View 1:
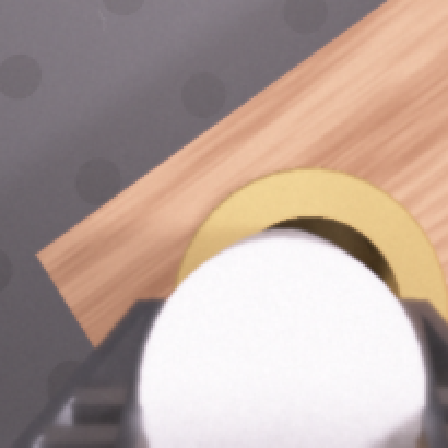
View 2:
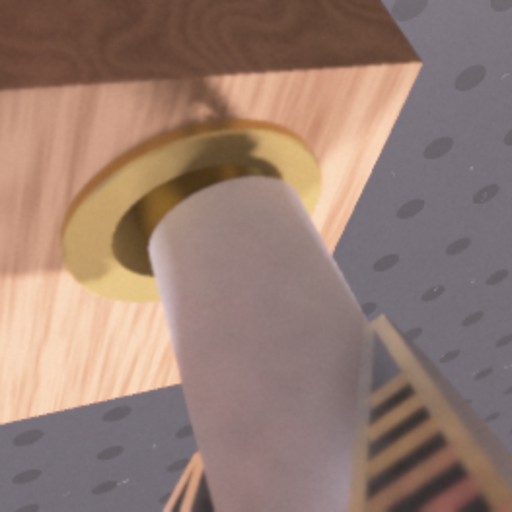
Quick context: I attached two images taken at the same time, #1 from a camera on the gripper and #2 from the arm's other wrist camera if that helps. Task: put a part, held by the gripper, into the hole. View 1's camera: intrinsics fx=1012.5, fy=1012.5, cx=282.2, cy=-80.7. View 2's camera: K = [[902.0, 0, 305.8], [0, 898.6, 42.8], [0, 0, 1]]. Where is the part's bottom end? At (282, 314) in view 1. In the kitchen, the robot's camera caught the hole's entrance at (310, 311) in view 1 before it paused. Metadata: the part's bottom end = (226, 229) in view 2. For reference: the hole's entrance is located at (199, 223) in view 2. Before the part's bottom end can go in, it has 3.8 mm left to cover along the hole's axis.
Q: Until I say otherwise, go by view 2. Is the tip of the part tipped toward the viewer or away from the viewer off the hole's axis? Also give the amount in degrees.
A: 0.0 deg
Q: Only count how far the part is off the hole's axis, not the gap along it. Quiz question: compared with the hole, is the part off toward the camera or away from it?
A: Toward it
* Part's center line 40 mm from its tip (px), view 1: (282, 377)
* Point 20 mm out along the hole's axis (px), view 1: (315, 335)
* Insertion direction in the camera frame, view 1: [0.00, 0.23, 0.97]
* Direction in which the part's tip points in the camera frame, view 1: [0.00, 0.23, 0.97]
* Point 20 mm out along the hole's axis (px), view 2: (244, 346)
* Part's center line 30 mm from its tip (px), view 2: (306, 431)
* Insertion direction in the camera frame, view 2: [-0.37, -0.66, 0.65]
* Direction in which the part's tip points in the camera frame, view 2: [-0.37, -0.66, 0.65]
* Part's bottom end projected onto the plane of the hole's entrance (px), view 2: (218, 208)
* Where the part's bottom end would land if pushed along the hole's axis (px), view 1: (282, 310)
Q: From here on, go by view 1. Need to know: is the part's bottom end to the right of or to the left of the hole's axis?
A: Left
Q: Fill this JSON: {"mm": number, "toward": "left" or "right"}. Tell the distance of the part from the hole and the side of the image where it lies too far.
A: {"mm": 4, "toward": "left"}
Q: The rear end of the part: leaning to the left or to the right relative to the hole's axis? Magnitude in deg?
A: 0.0 deg
